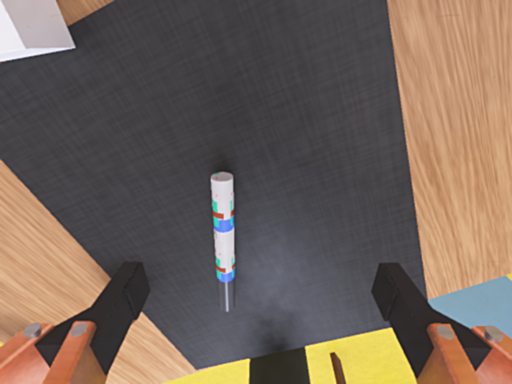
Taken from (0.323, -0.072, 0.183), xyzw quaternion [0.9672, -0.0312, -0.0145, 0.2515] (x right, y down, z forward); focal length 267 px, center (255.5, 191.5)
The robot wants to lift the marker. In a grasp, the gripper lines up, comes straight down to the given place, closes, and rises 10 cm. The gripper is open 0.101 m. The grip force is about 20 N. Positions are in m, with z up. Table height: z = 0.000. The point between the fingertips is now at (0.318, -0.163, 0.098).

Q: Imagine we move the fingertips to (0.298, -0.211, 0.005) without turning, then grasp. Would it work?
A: Yes

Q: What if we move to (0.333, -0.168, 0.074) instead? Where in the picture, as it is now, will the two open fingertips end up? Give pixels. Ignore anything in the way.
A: (195, 247) and (385, 247)

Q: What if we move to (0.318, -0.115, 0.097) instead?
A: (114, 180) and (392, 180)

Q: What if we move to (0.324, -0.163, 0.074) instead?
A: (175, 240) and (368, 240)

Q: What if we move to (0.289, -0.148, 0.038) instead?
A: (131, 187) and (293, 186)

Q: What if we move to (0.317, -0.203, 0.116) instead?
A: (153, 368) and (373, 370)

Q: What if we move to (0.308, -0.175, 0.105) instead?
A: (127, 307) and (352, 308)

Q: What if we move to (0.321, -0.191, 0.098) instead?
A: (169, 317) and (372, 318)

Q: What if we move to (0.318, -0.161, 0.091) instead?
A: (152, 261) and (368, 262)
